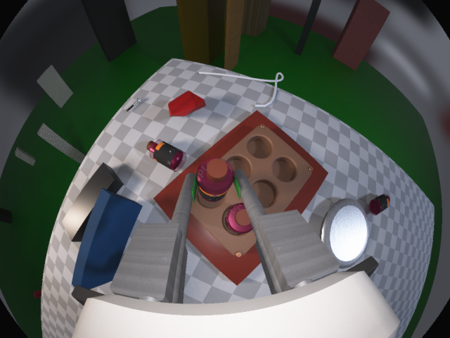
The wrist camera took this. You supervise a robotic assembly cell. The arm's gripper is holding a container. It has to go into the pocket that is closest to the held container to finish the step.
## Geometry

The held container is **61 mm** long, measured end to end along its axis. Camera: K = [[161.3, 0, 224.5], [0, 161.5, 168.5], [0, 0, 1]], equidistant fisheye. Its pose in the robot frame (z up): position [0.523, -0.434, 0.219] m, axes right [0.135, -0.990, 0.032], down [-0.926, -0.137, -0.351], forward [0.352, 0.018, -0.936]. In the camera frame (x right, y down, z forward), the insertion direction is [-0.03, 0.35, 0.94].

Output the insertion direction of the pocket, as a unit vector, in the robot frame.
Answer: [0.00, 0.00, -1.00]
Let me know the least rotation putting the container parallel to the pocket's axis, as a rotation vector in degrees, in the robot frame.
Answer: [-5, -1, 0]
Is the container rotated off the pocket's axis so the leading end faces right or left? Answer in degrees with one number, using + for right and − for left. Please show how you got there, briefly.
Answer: Leading end at (212, 188)
50 mm back along its center line: (216, 173)
If it were straight, that would be at (209, 173)
The difference has a component of 6.1 px right
At about 1.27 px/mm, that's 6.1 / 1.27 = 4.8 mm
Its tail end leans asin(4.8 / 50) = 6° that way, so its leading end points left
Answer: -6
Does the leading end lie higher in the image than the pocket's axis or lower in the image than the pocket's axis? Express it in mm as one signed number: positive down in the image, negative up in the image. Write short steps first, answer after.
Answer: Leading end at (212, 188), pocket at (211, 192)
Gap along the axis ≈ 20.1 mm
Pushed straight in, it lands at (213, 192)
Its miss has a component of 0.2 px up in the image
Scale that way ≈ 0.81 px/mm
Offset = 0.2 / 0.81 = 0.2 mm
Answer: -0.2
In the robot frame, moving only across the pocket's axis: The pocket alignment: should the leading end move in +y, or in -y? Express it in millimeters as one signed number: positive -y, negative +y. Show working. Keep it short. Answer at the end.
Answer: Move right ≈ -2.6 mm, along [0.13, -0.99, 0.00]
Move down in the image ≈ 0.2 mm, along [-0.99, -0.13, 0.00]
y: -2.6 × -0.99 + 0.2 × -0.13 = 2.5 mm
Answer: -2.5
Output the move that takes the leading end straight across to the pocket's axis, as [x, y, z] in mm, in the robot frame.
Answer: [-0.5, 2.5, 0.0]
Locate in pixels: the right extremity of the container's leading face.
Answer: (224, 188)
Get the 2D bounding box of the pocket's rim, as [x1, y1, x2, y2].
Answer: [196, 178, 225, 206]
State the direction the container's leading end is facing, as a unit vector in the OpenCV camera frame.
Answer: [-0.13, 0.36, 0.93]
